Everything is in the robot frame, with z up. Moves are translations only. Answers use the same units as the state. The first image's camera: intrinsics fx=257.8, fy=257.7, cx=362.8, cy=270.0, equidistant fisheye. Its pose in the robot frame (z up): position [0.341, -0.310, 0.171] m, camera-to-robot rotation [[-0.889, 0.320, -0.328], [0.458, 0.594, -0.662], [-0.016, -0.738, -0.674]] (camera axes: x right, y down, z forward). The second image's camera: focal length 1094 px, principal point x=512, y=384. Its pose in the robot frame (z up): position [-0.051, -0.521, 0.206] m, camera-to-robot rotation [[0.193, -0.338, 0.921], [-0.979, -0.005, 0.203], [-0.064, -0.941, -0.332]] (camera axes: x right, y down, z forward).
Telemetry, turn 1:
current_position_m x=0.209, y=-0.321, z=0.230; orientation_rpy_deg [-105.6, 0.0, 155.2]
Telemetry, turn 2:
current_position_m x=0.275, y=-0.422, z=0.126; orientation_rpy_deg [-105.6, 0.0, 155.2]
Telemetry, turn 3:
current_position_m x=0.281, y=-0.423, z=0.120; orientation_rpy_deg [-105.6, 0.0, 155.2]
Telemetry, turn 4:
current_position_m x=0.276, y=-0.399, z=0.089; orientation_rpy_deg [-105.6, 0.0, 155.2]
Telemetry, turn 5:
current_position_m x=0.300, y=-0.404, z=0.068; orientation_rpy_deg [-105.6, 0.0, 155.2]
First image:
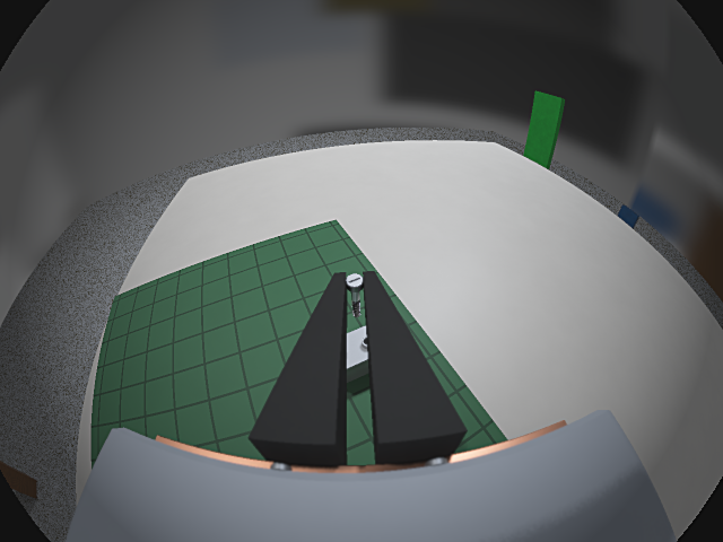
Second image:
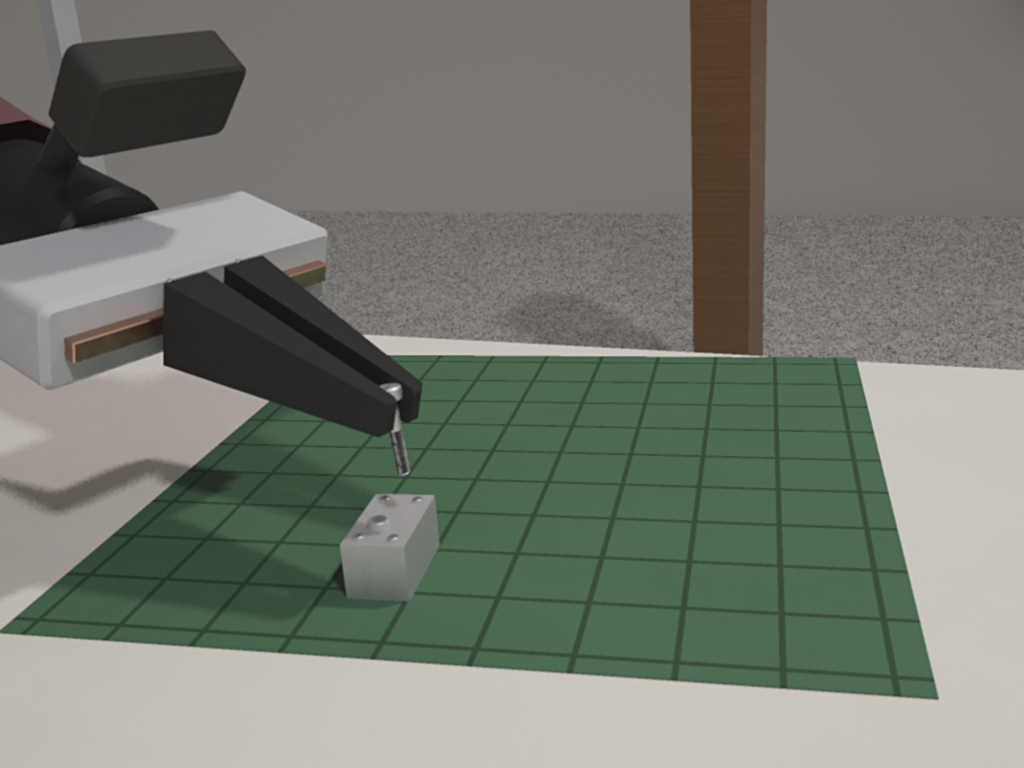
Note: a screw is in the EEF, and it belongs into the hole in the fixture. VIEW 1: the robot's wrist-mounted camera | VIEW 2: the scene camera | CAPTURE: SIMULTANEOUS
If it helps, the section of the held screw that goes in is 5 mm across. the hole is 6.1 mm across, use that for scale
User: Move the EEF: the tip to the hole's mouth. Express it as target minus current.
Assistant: x=-0.002, y=0.011, z=-0.018
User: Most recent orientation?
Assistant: [-105.6, 0.0, 155.2]
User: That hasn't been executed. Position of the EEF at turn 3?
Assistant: x=0.281, y=-0.423, z=0.120
